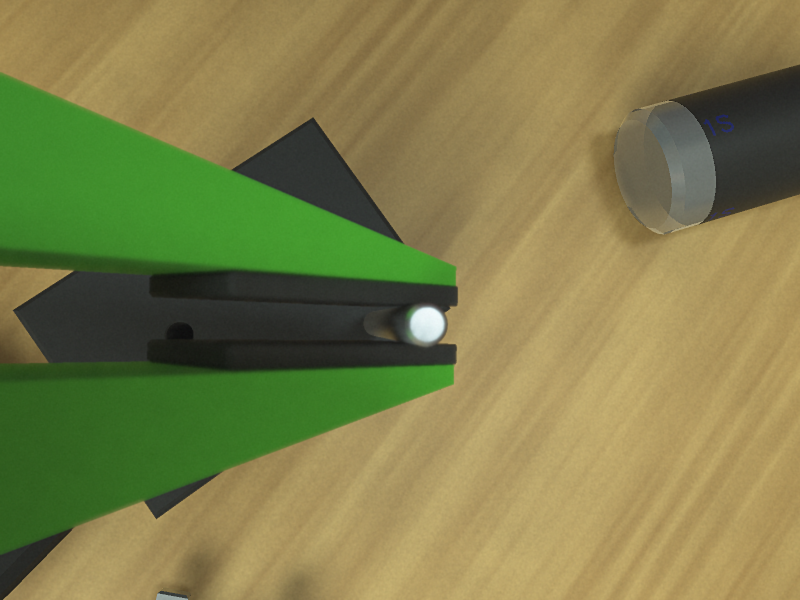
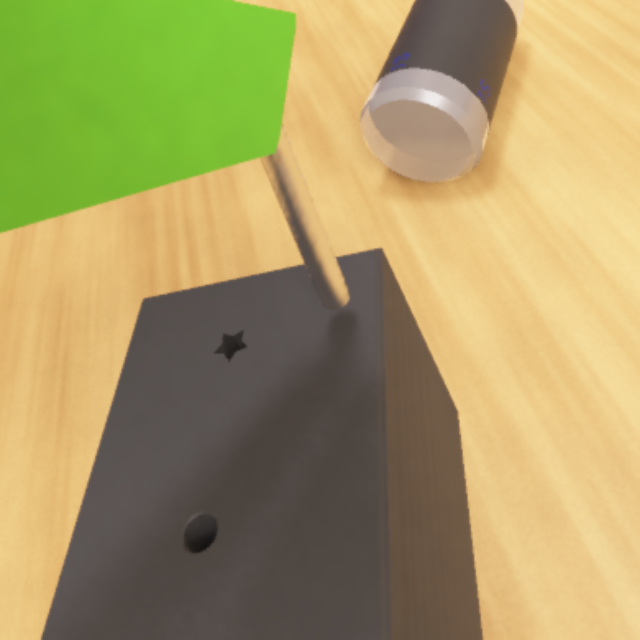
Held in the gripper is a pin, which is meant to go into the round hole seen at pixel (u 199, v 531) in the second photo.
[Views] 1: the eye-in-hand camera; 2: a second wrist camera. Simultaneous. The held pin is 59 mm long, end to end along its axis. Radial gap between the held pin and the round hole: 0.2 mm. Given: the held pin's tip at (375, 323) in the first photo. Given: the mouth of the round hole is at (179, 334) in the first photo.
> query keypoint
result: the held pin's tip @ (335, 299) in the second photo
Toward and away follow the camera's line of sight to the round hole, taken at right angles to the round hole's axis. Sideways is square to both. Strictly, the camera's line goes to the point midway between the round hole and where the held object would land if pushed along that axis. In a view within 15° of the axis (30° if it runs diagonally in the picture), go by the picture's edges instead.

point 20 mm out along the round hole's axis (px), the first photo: (156, 323)
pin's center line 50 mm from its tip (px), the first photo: (415, 324)
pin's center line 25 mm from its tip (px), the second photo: (283, 172)
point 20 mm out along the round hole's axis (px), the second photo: (123, 432)
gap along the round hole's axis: 3.9 mm
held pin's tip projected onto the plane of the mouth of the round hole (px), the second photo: (345, 317)
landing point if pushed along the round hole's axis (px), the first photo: (374, 325)

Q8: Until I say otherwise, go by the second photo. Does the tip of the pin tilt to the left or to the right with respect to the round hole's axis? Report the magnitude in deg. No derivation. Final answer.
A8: left, 2.8 degrees

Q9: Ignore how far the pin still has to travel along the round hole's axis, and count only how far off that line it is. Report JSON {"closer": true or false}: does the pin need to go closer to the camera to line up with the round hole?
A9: {"closer": true}

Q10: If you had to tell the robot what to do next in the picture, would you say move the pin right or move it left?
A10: I'd say move it left.

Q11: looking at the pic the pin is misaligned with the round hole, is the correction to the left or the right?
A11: to the left

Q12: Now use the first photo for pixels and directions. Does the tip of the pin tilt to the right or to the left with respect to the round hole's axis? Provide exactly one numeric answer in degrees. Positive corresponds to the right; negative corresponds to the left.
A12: -0.7
